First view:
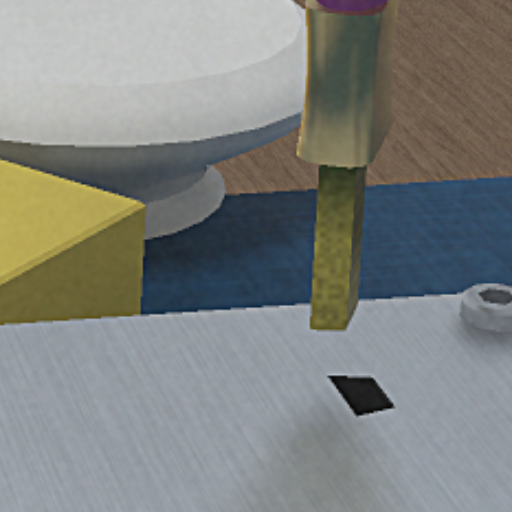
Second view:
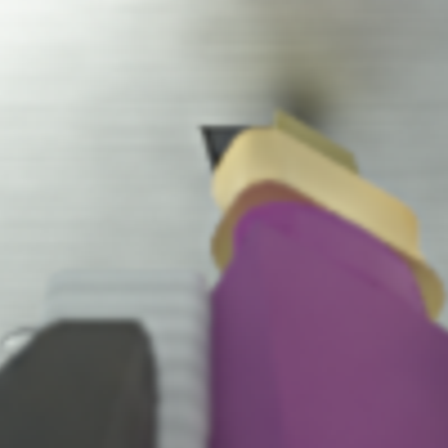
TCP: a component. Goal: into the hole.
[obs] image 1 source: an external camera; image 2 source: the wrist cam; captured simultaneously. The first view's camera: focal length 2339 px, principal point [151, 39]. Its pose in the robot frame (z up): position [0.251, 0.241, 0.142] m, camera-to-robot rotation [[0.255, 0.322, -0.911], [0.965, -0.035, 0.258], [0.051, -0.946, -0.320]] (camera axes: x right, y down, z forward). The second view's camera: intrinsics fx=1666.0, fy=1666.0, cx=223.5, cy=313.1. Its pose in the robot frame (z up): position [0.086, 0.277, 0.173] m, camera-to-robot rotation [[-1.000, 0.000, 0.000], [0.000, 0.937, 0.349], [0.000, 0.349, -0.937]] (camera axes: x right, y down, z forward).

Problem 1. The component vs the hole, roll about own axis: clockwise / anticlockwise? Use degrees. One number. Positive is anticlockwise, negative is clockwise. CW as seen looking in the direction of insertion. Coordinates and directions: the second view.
-31

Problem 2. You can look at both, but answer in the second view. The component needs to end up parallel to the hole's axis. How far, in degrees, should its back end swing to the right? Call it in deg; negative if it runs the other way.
0
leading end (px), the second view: [304, 147]

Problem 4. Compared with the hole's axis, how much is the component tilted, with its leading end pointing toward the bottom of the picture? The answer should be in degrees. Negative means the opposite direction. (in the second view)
1
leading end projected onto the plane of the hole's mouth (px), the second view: [300, 128]
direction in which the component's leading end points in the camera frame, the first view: [-0.03, 0.95, 0.33]
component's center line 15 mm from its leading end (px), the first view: [344, 154]
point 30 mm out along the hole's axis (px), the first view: [392, 61]
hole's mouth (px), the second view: [249, 150]
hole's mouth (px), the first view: [362, 393]
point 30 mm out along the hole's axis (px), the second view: [257, 281]

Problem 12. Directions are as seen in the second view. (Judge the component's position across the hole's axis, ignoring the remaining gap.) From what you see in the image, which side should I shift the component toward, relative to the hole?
The left

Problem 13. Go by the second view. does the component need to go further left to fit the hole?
yes
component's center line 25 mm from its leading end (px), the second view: [323, 248]
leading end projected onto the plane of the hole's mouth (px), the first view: [329, 374]
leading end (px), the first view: [334, 317]
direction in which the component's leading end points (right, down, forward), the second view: [0.00, -0.33, 0.94]

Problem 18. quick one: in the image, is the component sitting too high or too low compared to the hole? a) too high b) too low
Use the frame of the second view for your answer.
a

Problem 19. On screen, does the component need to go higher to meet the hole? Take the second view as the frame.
No
